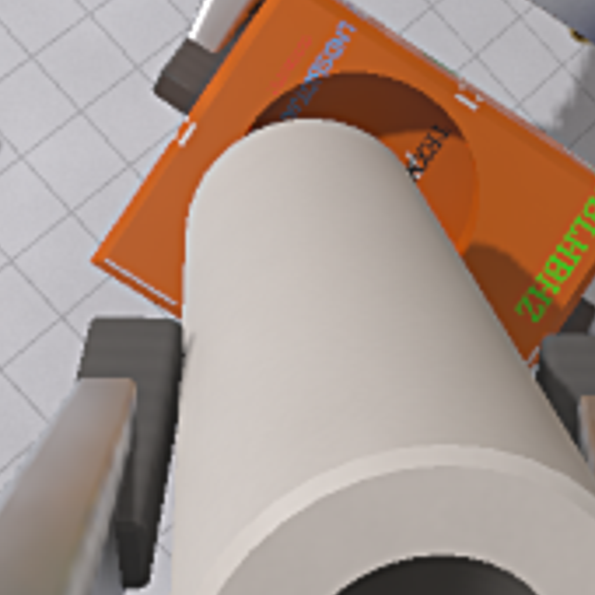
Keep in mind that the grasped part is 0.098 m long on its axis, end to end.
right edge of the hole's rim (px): (479, 195)
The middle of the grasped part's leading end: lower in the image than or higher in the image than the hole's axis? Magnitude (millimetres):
1.2 mm lower
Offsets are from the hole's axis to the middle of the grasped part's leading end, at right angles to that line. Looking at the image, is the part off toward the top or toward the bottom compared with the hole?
It's off toward the bottom of the image.
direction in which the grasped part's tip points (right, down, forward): [-0.21, -0.17, 0.96]
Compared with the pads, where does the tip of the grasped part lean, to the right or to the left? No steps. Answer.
left
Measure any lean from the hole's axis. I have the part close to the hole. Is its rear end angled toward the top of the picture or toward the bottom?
Bottom
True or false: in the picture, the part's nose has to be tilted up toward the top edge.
False
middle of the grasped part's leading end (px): (307, 235)
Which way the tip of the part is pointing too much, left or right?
It points too much to the left.
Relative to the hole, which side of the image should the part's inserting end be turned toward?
Right
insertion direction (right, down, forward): [-0.10, -0.08, 0.99]
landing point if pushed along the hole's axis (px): (316, 206)
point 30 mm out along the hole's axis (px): (349, 233)
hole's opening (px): (354, 196)
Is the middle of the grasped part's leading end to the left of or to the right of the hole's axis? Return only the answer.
left
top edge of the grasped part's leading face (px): (307, 119)
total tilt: 9°
